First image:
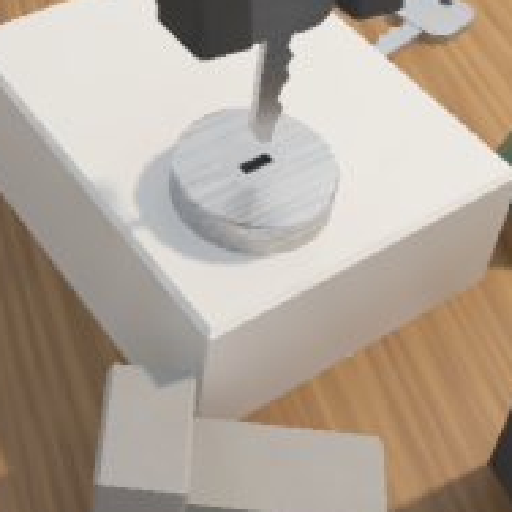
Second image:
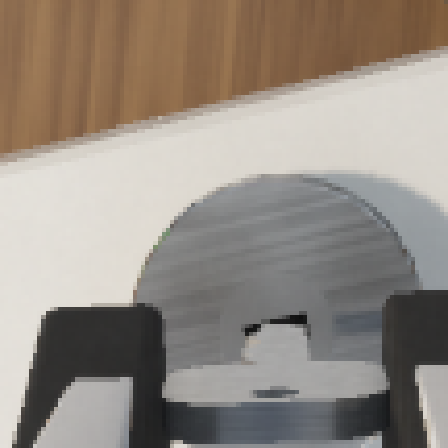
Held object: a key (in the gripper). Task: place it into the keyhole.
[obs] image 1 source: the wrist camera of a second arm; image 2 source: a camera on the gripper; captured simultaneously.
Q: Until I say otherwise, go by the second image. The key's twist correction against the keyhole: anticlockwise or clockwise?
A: The twist correction is anticlockwise.
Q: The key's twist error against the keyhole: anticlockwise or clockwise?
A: The twist error is clockwise.
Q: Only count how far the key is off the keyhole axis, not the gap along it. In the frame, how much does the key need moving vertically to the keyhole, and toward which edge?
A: 1.0 mm, toward the bottom edge
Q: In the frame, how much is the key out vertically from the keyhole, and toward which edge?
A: 1.0 mm, toward the top edge
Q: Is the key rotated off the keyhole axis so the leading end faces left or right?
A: left
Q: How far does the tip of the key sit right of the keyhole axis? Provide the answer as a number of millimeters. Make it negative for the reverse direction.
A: -0.3
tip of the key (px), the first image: [264, 138]
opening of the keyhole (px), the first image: [255, 163]
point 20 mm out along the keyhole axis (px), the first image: [269, 85]
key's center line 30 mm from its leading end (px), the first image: [282, 15]
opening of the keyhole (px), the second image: [276, 331]
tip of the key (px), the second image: [272, 334]
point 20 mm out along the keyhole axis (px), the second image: [272, 366]
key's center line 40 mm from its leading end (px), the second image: [275, 410]
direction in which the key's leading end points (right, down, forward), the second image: [0.08, -0.27, 0.96]
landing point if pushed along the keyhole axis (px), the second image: [274, 322]
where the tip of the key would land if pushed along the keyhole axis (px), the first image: [259, 167]
